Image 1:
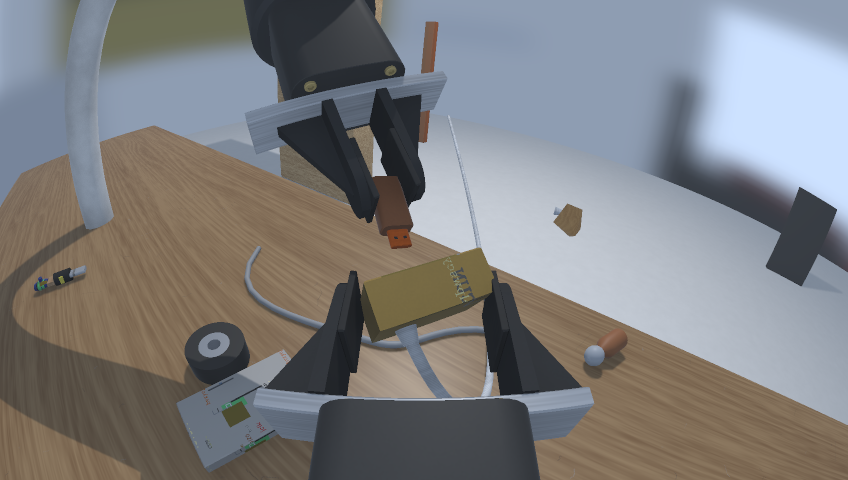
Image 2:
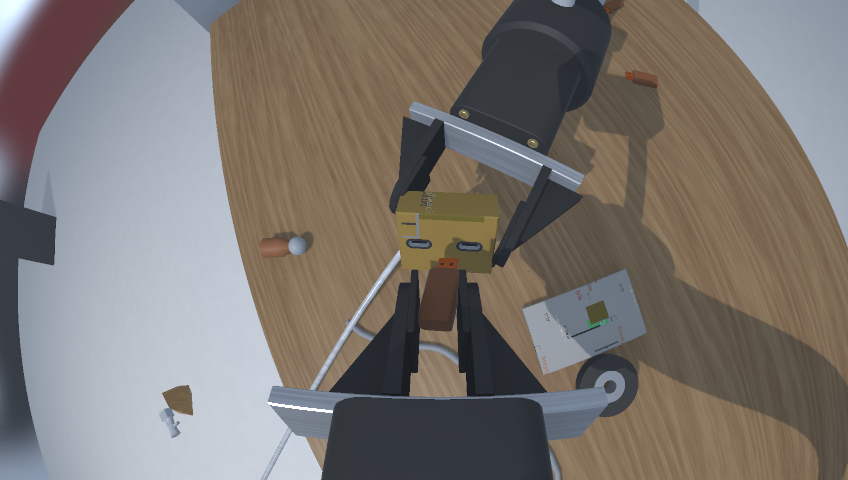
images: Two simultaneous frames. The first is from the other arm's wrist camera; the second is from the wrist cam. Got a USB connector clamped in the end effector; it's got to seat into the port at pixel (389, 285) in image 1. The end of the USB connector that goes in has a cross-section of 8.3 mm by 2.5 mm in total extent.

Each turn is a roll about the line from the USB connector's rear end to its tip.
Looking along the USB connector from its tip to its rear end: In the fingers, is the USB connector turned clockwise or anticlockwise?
clockwise

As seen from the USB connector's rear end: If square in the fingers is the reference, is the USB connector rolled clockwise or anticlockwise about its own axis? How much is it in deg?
anticlockwise, 12°

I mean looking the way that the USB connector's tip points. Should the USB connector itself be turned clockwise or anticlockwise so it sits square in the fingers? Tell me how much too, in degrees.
clockwise, 12°
